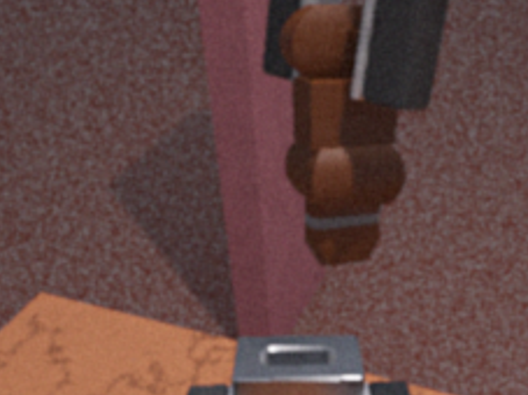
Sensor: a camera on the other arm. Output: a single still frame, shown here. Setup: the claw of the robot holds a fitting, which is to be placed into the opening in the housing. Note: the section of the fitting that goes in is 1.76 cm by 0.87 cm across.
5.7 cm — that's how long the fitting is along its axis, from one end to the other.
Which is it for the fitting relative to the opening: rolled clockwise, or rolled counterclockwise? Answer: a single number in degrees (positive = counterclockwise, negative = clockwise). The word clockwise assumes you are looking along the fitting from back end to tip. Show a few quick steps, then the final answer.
Across its tip, its midline runs from (317,262) to (365,256)
Matched to the opening, that would run from (316,260) to (367,259)
So it's rolled about 18° counterclockwise
=> 18

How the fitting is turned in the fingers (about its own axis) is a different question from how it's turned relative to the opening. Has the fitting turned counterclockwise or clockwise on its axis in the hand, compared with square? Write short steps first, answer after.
Across its tip, its midline runs from (317,262) to (365,256)
Square in the fingers, that would run from (324,266) to (359,253)
So it's rolled about 25° clockwise
=> Clockwise

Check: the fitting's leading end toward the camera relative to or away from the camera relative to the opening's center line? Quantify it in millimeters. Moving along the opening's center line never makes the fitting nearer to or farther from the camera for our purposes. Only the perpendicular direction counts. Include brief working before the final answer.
Tip at (342,259), opening at (298,355)
Gap along the axis ≈ 25.6 mm
Pushed straight in, it lands at (340,353)
Its miss has a component of 2.2 px away from the camera
Scale that way ≈ 1.83 px/mm
Offset = 2.2 / 1.83 = 1.2 mm
=> Away, 1.2 mm

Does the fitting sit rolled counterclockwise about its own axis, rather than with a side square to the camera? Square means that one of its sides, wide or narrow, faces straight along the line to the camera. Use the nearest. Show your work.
Across its tip, its midline runs from (317,262) to (365,256)
Square to the camera, that would run from (316,259) to (367,260)
So it's rolled about 22° counterclockwise
=> Yes
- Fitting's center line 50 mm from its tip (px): (345,39)
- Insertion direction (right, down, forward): [0.00, 0.91, 0.42]
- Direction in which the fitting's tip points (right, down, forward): [0.00, 0.91, 0.42]
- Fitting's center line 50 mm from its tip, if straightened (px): (345,39)
